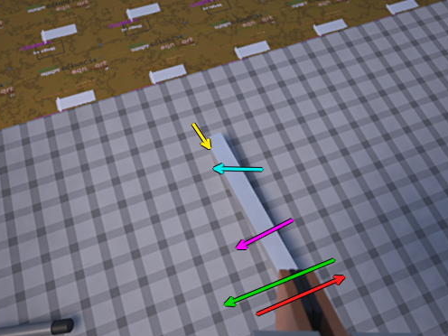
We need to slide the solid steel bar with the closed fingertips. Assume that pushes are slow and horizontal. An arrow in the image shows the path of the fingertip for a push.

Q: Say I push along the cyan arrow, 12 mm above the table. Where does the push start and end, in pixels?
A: From [261, 169] to [214, 168]

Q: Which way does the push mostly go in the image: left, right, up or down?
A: left

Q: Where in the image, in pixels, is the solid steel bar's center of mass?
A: [254, 215]

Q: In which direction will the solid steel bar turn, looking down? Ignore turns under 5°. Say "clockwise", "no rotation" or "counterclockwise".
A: counterclockwise
